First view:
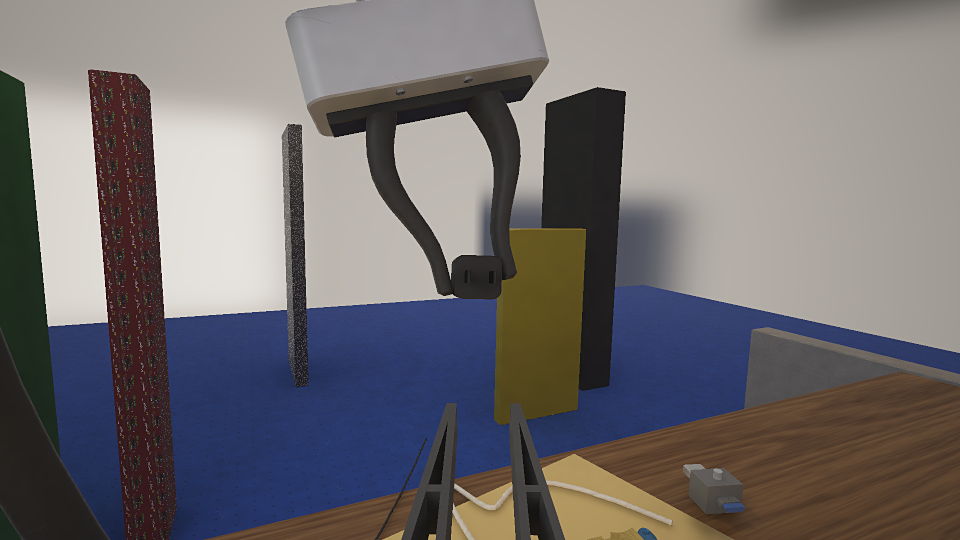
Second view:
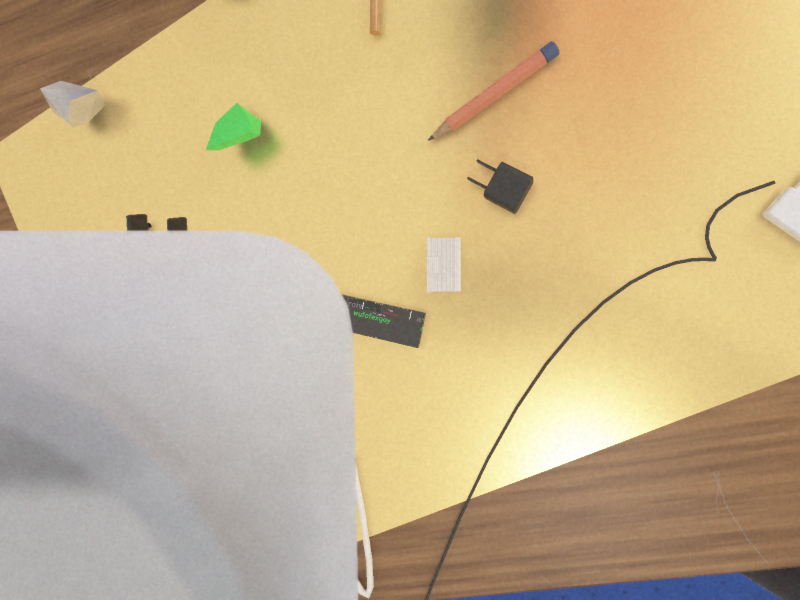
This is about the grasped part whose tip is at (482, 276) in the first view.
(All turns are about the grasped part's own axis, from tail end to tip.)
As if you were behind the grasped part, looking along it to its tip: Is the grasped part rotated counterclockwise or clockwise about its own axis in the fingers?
Counterclockwise
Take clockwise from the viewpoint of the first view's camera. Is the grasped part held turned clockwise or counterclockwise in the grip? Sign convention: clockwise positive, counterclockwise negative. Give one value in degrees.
16
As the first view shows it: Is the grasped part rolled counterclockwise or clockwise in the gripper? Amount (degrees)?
16° clockwise
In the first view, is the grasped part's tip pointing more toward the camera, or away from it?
Toward
